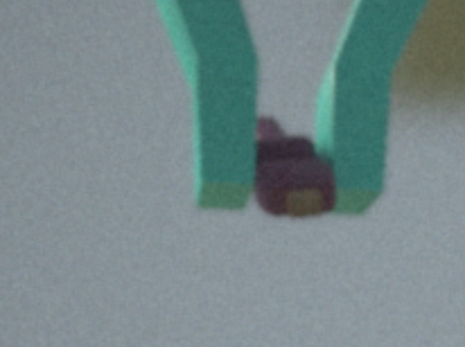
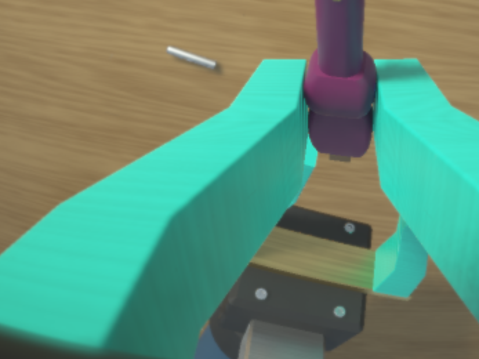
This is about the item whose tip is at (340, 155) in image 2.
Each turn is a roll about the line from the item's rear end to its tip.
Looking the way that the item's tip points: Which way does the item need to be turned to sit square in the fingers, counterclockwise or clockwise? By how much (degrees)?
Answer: 8° counterclockwise
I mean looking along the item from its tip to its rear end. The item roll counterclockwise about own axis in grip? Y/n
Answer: Yes
